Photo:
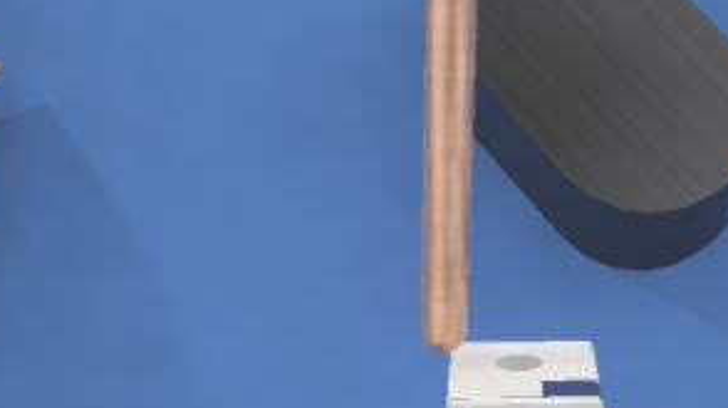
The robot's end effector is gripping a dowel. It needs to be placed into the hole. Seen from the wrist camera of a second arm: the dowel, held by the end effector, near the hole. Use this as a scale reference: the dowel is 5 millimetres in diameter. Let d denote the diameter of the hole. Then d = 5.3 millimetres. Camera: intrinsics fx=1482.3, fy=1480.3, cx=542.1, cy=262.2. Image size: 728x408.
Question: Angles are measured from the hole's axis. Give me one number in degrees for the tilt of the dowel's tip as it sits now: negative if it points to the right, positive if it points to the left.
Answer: +2.7°

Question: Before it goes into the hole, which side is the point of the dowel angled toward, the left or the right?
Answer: It's angled toward the left.

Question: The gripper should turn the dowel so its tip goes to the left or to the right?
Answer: So the tip goes to the right.

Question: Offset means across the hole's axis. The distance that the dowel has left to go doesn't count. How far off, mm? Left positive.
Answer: 8.2 mm

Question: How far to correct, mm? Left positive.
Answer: -8.2 mm

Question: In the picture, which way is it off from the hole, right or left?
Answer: left

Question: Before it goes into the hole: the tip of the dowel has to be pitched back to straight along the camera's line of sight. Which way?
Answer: Toward the lens

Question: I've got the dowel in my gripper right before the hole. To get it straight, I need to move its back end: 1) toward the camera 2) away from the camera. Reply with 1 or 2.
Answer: 2
